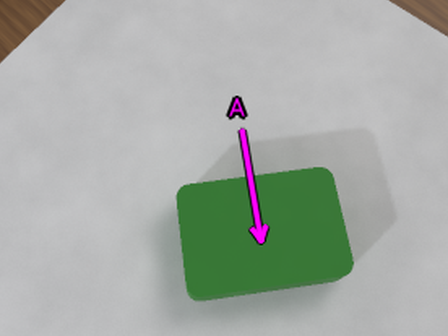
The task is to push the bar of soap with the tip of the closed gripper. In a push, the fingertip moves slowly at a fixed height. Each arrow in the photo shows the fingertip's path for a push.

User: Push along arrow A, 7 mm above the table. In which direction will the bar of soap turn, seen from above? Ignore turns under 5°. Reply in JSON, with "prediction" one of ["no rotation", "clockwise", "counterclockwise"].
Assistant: {"prediction": "no rotation"}
